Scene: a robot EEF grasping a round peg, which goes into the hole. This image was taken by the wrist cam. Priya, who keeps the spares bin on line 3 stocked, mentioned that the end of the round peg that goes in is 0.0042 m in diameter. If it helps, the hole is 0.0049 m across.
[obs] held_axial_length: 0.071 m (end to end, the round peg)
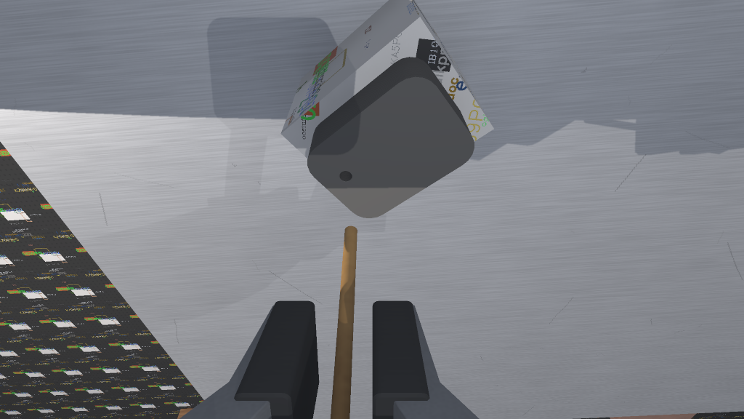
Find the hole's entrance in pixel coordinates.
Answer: (345, 176)
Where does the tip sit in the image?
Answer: (351, 230)
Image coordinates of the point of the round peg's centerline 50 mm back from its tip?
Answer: (342, 380)
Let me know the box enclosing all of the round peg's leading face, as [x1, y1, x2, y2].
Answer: [344, 225, 357, 234]
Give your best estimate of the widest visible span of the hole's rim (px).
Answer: 12 px
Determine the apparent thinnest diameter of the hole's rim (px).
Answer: 10 px
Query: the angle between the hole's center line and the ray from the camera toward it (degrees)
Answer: 34°
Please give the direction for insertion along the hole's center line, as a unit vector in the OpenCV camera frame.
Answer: [-0.01, -0.63, 0.78]
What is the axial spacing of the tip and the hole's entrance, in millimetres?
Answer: 31 mm
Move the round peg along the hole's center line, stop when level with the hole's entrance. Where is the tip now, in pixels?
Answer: (353, 178)
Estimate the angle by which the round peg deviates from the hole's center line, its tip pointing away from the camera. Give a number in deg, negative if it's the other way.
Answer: -2
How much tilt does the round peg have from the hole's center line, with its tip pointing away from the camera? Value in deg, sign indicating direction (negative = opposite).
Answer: -2
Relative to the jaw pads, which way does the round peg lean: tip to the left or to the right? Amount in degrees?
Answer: 0°
